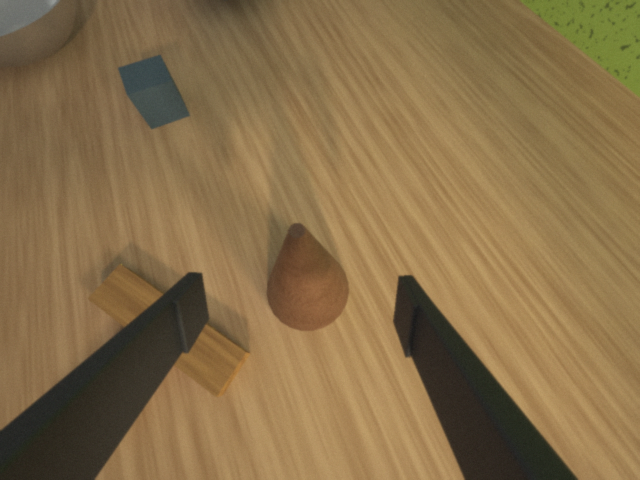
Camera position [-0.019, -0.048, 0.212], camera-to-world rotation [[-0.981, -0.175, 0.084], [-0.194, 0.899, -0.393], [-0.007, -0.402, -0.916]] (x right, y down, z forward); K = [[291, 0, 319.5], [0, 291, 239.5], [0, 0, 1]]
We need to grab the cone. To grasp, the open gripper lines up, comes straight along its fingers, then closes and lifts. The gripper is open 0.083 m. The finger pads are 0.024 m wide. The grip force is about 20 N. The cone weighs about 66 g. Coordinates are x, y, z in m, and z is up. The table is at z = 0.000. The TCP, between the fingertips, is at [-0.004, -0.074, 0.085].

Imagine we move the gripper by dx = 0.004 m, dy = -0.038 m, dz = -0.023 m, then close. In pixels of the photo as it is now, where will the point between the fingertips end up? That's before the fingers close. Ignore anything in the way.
[311, 238]

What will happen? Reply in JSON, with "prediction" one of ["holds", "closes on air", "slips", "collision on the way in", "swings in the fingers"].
{"prediction": "holds"}
